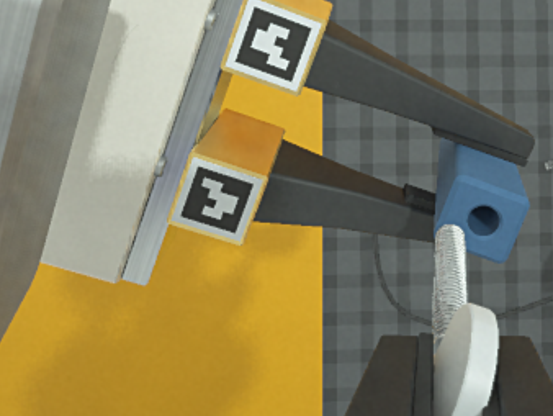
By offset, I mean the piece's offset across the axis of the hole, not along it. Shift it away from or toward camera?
Toward
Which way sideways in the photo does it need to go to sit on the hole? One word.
right
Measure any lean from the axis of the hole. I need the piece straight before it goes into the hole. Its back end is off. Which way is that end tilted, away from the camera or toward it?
Away from the camera.
